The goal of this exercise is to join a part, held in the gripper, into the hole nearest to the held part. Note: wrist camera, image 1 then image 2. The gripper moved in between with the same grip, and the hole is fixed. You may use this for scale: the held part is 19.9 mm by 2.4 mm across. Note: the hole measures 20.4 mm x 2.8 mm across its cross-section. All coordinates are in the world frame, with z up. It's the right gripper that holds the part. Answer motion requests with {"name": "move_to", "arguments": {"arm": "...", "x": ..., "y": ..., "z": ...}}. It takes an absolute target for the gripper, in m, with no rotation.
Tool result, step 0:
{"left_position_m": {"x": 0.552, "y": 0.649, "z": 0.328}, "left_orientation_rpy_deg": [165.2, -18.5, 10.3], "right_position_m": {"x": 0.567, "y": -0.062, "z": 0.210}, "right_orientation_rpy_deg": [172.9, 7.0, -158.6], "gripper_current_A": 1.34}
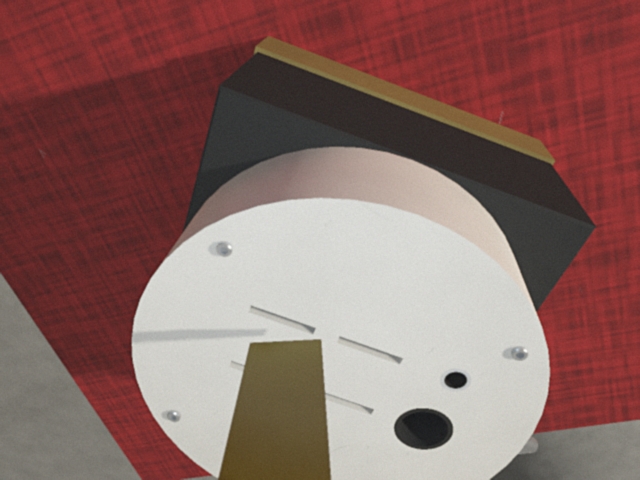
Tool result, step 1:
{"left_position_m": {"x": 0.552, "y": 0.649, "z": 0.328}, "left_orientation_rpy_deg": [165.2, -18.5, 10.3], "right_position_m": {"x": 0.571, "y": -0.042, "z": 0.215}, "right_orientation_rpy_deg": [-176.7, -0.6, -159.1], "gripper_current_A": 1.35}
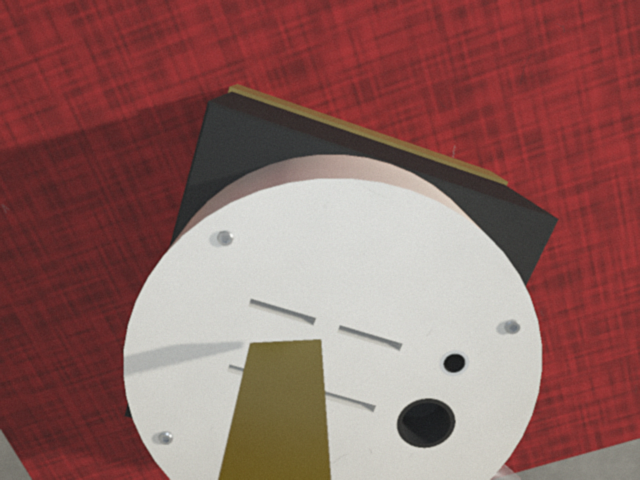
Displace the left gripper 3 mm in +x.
{"name": "move_to", "arguments": {"arm": "left", "x": 0.555, "y": 0.649, "z": 0.328}}
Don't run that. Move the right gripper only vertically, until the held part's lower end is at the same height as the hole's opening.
{"name": "move_to", "arguments": {"arm": "right", "x": 0.571, "y": -0.042, "z": 0.203}}
